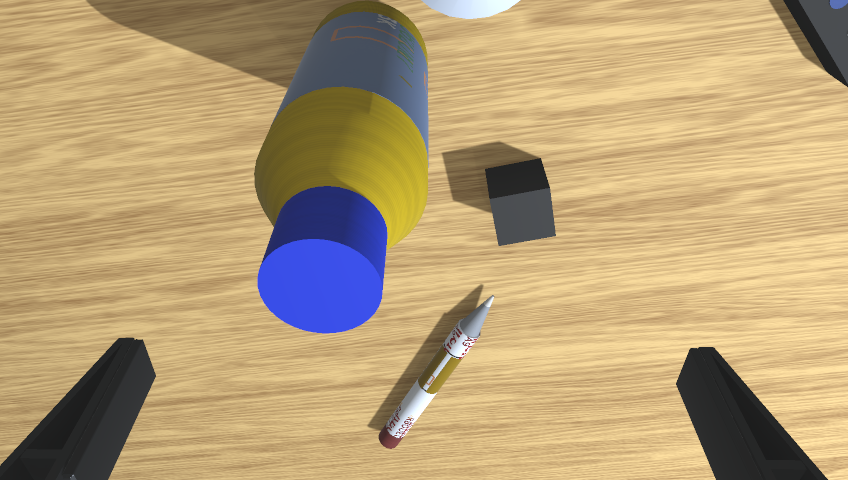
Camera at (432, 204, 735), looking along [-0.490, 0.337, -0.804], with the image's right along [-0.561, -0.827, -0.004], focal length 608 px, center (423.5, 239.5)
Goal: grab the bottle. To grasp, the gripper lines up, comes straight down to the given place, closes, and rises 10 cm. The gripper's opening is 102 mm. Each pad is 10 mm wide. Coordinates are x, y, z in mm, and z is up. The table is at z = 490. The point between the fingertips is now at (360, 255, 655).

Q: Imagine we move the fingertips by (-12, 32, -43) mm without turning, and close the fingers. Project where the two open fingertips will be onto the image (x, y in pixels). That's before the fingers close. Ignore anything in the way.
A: (164, 309) and (533, 315)

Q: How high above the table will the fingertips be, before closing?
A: 122 mm

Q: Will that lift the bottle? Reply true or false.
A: false

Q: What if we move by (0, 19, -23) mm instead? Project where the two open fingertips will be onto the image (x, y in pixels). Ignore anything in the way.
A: (132, 312) and (570, 320)
